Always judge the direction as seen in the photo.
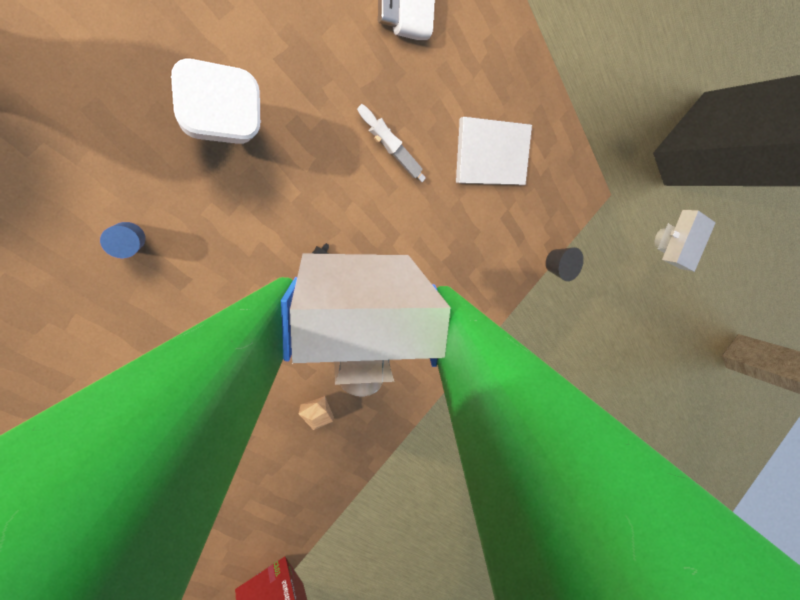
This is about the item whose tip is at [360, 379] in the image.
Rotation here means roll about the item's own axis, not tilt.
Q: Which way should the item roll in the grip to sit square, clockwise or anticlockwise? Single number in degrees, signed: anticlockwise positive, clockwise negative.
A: -7
